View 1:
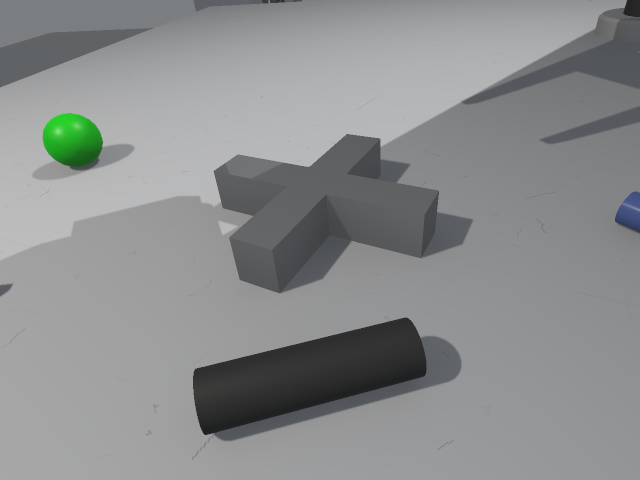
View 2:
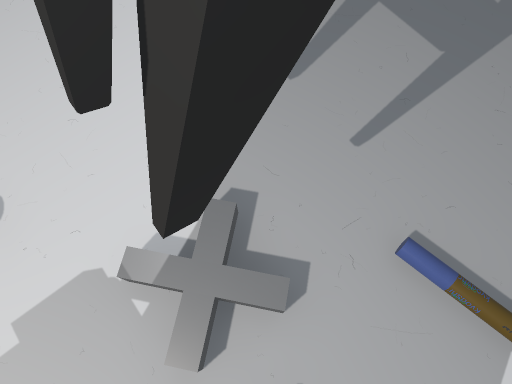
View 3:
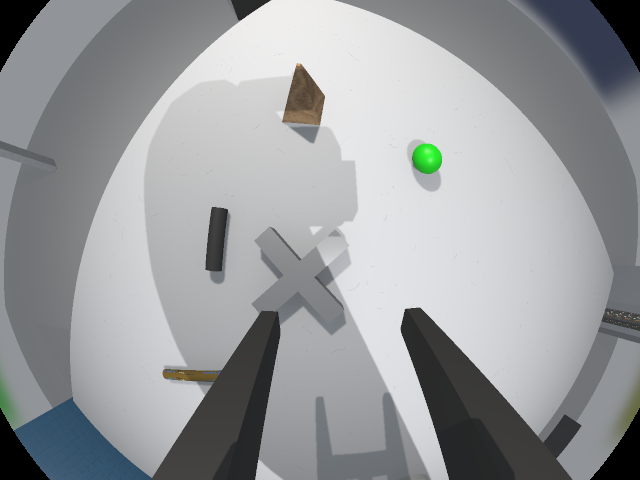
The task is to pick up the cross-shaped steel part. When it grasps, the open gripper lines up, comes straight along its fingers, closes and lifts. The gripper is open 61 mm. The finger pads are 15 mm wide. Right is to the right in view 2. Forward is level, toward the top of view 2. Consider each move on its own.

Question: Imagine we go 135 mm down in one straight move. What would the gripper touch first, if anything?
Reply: The cross-shaped steel part

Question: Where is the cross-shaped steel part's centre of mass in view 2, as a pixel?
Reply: (205, 279)

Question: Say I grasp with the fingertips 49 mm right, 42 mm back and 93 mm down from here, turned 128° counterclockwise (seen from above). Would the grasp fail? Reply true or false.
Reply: true

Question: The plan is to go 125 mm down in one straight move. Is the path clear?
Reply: No.
